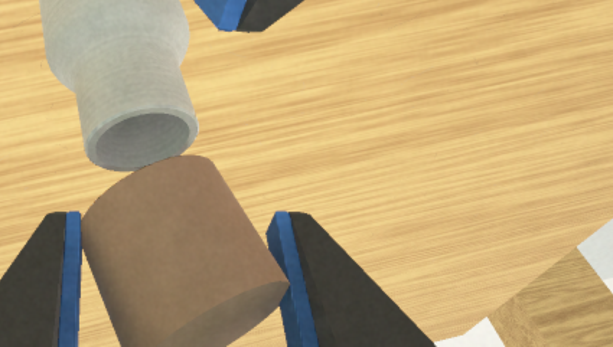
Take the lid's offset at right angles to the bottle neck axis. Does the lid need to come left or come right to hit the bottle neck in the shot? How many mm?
Right, 1.4 mm
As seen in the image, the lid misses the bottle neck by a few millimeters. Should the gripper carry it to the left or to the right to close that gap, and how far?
To the right, 1.4 mm
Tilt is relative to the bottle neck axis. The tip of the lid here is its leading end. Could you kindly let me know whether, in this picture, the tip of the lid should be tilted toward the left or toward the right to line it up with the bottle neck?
The tip should be tilted toward the right.
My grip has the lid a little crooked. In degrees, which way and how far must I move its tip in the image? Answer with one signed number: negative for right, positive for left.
-13°
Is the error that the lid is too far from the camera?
Yes
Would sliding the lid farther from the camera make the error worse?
Yes
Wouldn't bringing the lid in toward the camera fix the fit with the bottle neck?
Yes
